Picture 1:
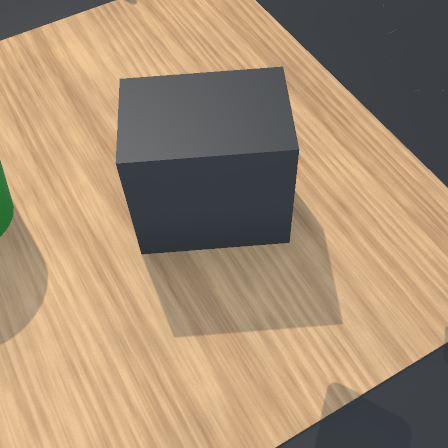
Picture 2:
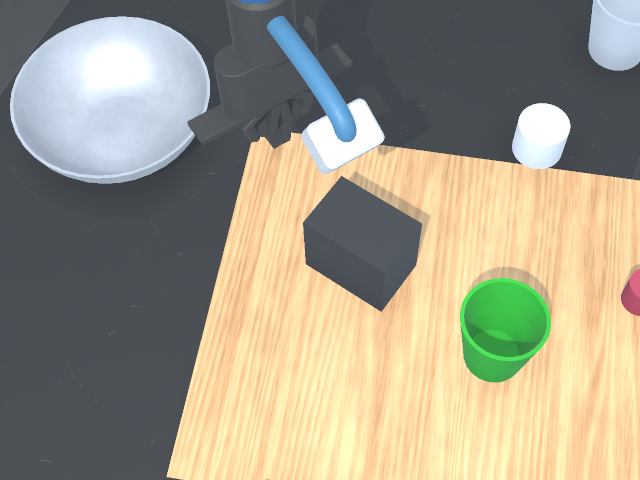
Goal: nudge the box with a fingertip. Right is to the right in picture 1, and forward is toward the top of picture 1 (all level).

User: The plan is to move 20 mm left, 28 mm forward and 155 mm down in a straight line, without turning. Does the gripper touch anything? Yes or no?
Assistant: Yes
